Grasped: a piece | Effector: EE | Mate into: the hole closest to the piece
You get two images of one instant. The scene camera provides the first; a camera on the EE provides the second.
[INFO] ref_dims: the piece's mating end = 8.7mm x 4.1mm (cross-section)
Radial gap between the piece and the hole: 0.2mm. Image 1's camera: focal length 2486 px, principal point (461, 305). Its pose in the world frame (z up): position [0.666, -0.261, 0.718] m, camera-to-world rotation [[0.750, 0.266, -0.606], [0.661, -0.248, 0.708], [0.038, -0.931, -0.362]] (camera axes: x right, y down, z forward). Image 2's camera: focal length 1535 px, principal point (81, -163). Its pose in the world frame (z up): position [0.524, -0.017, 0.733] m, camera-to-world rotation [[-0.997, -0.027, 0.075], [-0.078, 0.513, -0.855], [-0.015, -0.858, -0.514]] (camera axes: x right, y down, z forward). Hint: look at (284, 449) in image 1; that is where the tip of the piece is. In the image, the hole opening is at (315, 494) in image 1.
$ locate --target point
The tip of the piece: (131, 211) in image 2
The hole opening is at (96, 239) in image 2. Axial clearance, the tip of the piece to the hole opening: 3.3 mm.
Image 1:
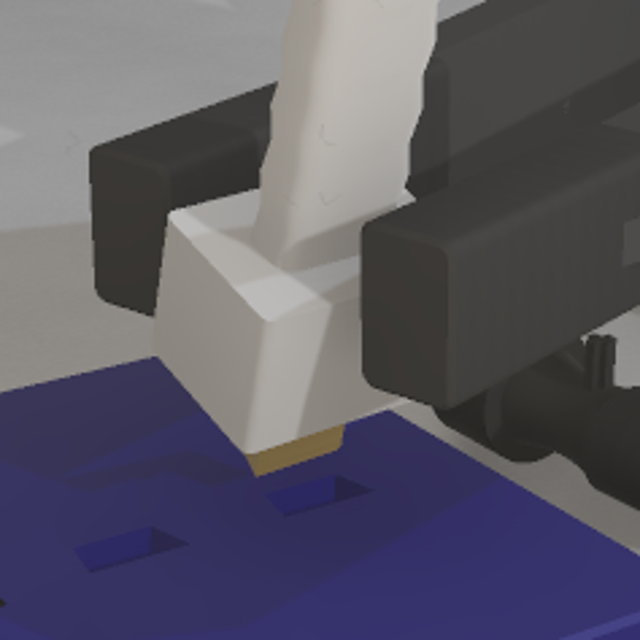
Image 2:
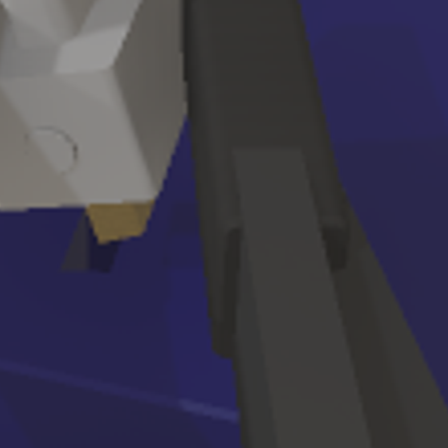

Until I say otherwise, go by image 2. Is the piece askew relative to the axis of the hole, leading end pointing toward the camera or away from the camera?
Toward
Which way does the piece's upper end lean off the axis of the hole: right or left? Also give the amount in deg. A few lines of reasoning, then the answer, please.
Leading end at (131, 211)
20 mm back along its center line: (69, 34)
If it were straight, that would be at (132, 44)
The difference has a component of 63.0 px left
At about 11.33 px/mm, that's 63.0 / 11.33 = 5.6 mm
Its upper end leans asin(5.6 / 20) = 16° that way, so its leading end points right
Answer: 16° left
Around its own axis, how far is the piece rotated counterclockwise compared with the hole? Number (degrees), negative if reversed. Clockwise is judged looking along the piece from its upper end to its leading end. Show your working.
Across its leading end, its midline runs from (111, 213) to (152, 210)
Matched to the hole, that would run from (111, 212) to (152, 210)
So it's rolled about 1° counterclockwise
Answer: 1
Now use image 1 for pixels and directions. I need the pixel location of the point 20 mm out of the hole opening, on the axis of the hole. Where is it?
(319, 275)
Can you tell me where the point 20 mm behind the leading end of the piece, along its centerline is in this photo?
(318, 263)
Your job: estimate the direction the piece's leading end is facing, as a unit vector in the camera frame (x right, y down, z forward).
[-0.18, 0.78, 0.60]
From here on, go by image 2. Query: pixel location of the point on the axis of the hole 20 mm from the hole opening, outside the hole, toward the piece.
(94, 75)
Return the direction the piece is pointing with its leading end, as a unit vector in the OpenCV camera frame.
[0.29, 0.88, 0.37]
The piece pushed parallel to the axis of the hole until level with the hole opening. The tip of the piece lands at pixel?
(131, 237)
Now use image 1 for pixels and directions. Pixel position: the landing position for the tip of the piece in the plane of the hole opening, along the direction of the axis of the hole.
(284, 483)
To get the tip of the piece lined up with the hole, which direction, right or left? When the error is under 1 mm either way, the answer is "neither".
Right
